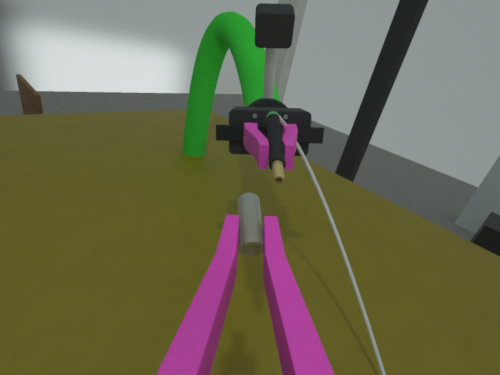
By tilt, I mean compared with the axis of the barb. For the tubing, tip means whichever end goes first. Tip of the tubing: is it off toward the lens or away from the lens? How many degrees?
Toward the lens, 4.8°
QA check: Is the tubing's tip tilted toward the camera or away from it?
The tip is tilted 4.8° toward the camera.
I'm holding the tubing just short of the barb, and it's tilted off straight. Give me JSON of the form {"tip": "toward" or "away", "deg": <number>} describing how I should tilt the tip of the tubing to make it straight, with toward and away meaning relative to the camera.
{"tip": "away", "deg": 4.8}
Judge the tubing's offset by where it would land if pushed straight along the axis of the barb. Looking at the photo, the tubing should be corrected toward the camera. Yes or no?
No
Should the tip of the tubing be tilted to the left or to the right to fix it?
The tip should be tilted to the right.
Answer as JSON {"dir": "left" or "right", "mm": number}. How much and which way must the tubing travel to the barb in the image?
{"dir": "right", "mm": 18.9}
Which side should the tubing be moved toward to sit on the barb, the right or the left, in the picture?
right
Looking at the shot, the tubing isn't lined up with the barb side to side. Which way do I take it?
Right
